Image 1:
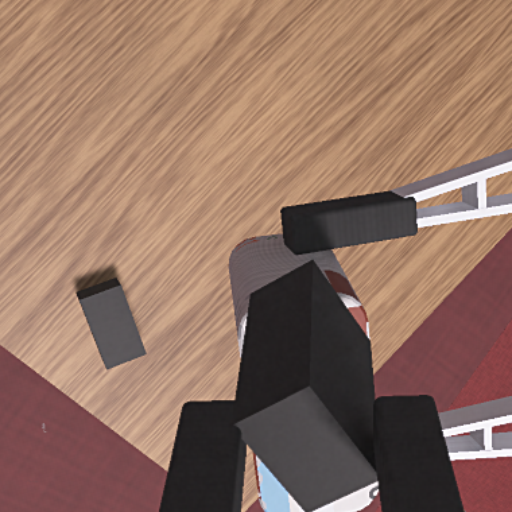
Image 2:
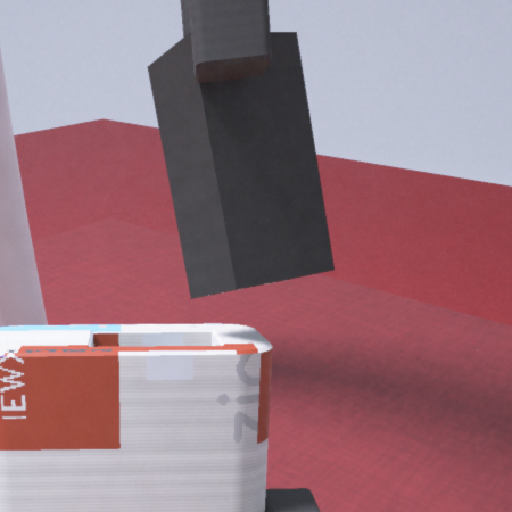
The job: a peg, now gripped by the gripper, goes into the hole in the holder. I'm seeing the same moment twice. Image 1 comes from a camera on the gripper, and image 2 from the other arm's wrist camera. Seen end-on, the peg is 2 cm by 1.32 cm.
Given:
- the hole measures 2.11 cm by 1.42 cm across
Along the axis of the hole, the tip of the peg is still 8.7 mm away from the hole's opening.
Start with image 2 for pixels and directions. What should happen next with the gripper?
Tilt the peg's rear end 12° to the right and 8° toward the viewer, pivoting on its leading end. Turn it 28° clockwise, as seen from its rear end. Shift the peg 0.0177 m to the left and 0.0019 m toward the viewer. Then push it straight in.
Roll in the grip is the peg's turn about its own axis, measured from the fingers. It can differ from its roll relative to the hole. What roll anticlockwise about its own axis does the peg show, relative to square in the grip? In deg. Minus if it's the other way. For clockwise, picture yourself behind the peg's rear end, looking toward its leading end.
31
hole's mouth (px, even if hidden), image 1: (313, 387)
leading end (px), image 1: (311, 317)
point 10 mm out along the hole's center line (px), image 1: (319, 409)
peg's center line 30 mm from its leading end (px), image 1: (308, 421)
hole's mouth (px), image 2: (154, 337)
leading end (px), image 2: (262, 284)
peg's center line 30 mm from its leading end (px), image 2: (229, 98)
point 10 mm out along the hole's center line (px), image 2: (154, 277)
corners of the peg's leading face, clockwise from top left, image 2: (191, 299), (236, 289), (334, 270), (283, 280)
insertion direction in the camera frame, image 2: [0.00, 0.96, 0.29]
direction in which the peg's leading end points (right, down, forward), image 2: [0.19, 0.97, 0.14]
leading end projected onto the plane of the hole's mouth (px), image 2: (260, 336)
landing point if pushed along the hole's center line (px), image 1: (305, 302)
